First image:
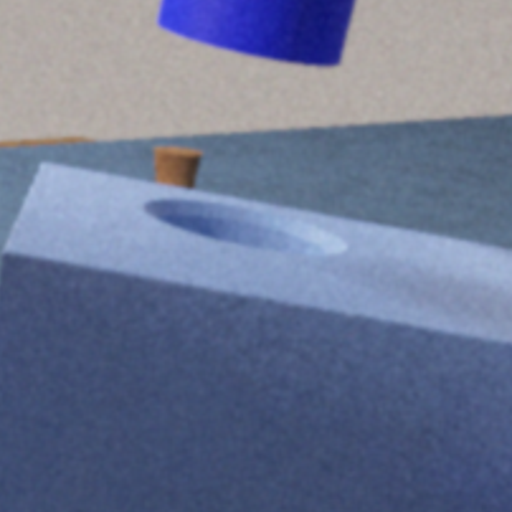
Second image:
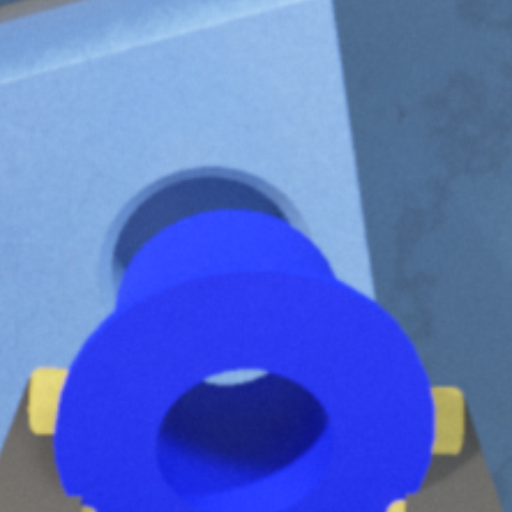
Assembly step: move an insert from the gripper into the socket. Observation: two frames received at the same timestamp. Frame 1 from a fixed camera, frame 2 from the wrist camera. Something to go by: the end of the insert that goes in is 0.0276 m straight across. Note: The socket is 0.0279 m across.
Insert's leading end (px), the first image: (249, 42)
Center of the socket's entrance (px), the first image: (244, 225)
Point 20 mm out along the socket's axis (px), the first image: (272, 91)
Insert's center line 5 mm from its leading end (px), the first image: (256, 7)
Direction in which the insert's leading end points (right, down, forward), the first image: [-0.20, 0.87, 0.44]
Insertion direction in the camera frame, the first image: [-0.18, 0.90, 0.40]
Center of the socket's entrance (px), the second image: (207, 276)
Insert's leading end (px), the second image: (228, 321)
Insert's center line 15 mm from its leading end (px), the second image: (236, 383)
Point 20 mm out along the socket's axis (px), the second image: (221, 336)
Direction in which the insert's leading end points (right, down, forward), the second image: [-0.02, -0.58, 0.81]
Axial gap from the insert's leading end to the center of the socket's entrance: 26.0 mm
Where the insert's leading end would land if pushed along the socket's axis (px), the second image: (208, 244)
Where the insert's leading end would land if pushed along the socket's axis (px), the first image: (214, 218)
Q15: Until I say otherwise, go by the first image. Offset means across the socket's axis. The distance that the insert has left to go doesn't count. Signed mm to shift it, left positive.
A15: -4.8 mm
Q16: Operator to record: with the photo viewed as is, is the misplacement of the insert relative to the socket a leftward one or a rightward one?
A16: Leftward
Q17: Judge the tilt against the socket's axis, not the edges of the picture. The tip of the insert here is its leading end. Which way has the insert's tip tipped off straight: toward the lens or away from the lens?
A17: Away from the lens, by 3°.
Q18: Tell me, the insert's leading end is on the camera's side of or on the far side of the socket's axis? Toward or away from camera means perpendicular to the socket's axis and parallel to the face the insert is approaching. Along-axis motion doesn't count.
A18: Far side
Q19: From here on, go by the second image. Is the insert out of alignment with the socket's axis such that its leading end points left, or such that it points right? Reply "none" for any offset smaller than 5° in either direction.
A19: none
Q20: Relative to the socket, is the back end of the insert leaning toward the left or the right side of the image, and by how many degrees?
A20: Toward the left side, 3 degrees
